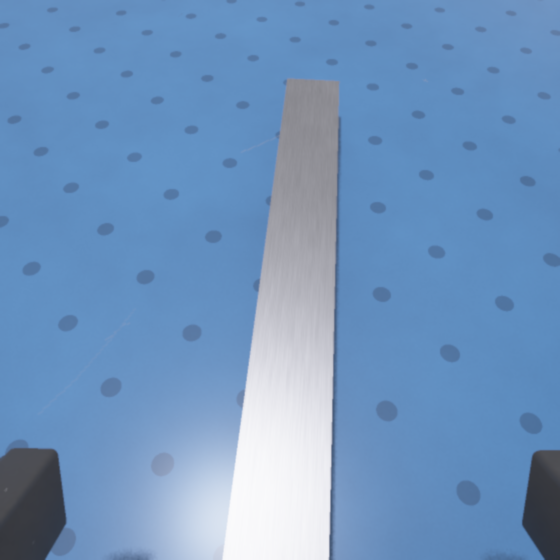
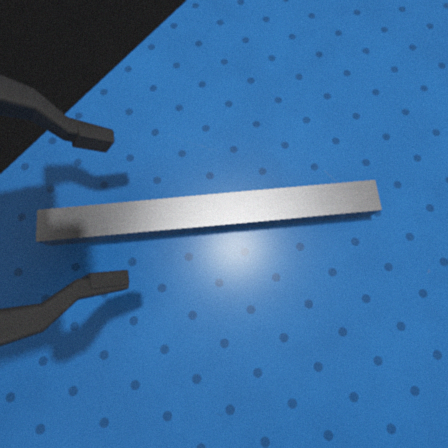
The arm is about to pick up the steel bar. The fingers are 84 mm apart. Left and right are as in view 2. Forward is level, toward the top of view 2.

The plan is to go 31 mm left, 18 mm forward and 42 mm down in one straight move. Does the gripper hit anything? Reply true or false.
false
